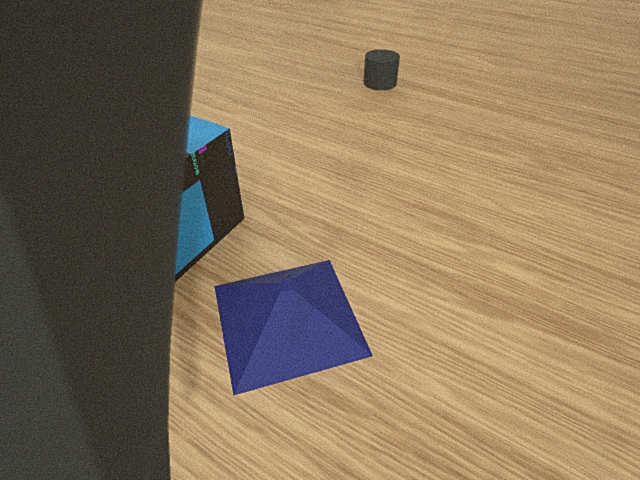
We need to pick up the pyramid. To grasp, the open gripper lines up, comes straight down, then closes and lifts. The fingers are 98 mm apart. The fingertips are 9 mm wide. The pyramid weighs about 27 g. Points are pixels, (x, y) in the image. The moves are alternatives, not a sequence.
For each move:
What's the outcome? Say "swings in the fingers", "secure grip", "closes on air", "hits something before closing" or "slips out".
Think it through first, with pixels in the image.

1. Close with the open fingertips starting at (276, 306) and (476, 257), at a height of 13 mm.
Way in: a finger hits the pyramid at (276, 301).
Answer: hits something before closing

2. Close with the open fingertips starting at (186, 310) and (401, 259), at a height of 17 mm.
Way in: clear.
The fingers overlap it by 6 mm from their tips.
They meet a corner or a slope.
That's too steep for friction to hold.
Answer: slips out
